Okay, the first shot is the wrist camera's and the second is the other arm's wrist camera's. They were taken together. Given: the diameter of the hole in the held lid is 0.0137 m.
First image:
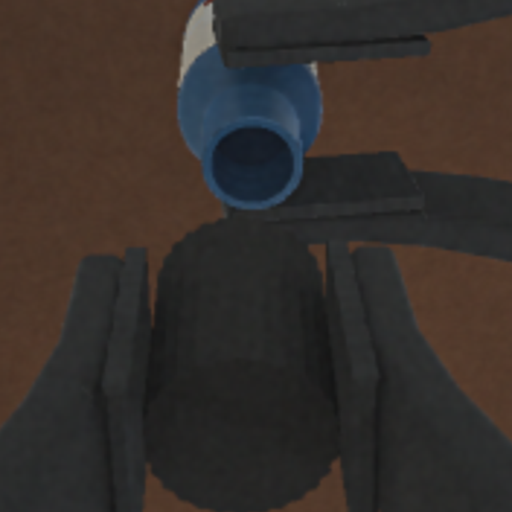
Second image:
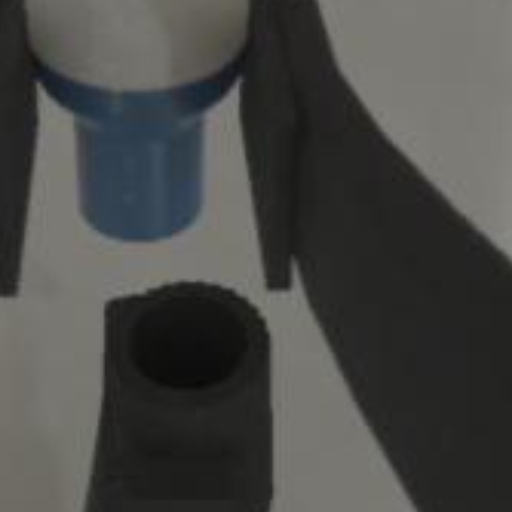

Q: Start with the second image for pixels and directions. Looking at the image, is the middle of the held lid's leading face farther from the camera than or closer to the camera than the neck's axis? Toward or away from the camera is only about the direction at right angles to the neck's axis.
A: farther
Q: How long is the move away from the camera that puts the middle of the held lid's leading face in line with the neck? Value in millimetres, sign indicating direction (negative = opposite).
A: -2
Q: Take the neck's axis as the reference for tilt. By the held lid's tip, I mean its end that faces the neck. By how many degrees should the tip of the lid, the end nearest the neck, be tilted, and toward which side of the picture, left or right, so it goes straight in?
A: 3° to the right
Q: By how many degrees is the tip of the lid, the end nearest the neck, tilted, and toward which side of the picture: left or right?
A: 3° to the left
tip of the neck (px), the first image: (252, 164)
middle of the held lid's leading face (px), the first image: (240, 288)
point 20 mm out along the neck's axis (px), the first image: (255, 236)
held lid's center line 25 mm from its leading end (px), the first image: (240, 434)
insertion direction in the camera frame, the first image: [-0.02, -0.41, 0.91]
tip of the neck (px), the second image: (140, 200)
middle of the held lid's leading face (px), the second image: (188, 341)
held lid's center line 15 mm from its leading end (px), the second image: (194, 429)
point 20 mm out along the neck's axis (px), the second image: (142, 338)
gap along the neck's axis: 23 mm
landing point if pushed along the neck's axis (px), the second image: (189, 187)
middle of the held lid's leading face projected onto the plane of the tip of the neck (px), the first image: (238, 201)
